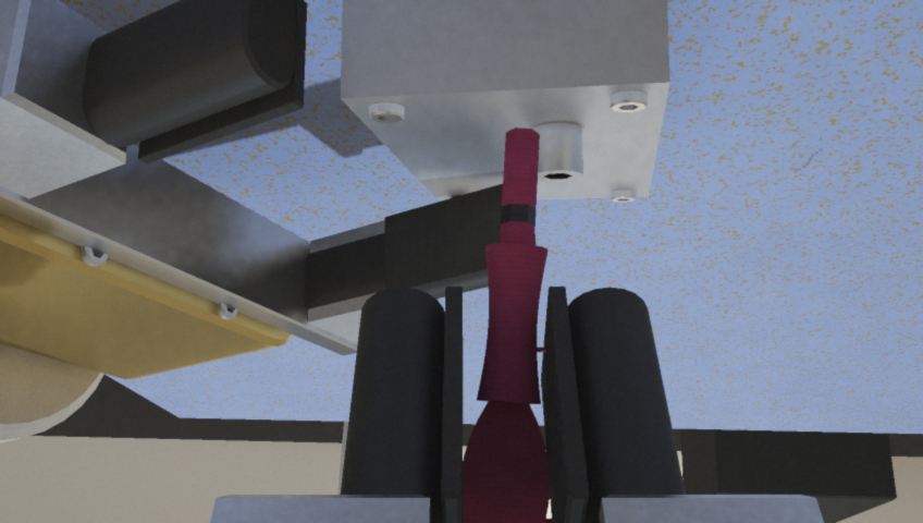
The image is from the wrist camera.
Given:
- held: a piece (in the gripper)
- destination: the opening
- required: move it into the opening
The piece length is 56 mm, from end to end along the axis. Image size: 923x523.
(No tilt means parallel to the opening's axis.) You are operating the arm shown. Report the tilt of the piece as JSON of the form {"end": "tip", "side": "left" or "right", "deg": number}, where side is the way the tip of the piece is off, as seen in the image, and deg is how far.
{"end": "tip", "side": "right", "deg": 3}
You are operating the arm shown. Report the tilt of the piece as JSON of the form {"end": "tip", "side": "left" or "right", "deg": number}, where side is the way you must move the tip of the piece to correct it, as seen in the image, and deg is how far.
{"end": "tip", "side": "left", "deg": 3}
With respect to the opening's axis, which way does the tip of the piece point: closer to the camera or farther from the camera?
Farther
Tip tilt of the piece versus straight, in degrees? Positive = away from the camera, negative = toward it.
+3°
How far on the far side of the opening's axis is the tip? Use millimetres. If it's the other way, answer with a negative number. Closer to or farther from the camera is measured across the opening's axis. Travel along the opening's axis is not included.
-27.9
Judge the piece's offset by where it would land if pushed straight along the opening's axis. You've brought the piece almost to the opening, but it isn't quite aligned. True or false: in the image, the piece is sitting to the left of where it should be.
True
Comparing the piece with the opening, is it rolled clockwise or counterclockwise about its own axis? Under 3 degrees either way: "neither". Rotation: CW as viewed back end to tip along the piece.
Clockwise
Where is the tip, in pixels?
(522, 132)
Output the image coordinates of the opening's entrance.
(557, 176)
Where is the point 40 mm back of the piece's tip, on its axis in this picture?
(506, 442)
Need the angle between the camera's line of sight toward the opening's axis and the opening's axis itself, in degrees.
77 degrees
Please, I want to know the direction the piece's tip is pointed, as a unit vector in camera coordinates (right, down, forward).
[0.06, -0.98, 0.18]
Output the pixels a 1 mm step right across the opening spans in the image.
6.2
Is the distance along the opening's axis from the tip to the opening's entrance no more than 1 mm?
Yes
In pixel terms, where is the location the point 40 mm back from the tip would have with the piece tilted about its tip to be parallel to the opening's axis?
(525, 442)
